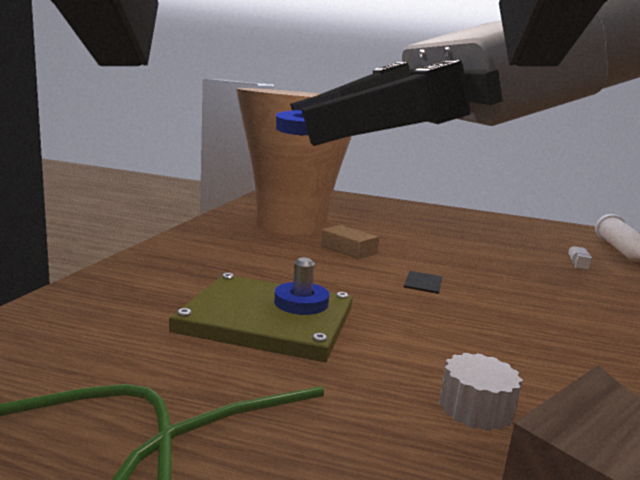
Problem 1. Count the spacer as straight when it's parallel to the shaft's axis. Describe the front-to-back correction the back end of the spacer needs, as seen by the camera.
Leaning away from the camera

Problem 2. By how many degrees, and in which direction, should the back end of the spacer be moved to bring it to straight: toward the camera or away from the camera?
6°, away from the camera

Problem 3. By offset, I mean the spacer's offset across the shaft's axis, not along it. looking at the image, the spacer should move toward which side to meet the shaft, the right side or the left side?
the right side

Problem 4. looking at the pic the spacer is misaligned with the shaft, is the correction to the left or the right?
to the right

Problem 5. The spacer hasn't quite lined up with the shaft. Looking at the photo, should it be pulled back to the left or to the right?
It should be pulled back to the right.

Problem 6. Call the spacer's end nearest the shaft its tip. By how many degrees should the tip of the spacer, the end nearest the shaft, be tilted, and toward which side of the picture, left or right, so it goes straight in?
3° to the left

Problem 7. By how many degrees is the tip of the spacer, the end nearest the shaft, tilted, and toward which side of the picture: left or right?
3° to the right
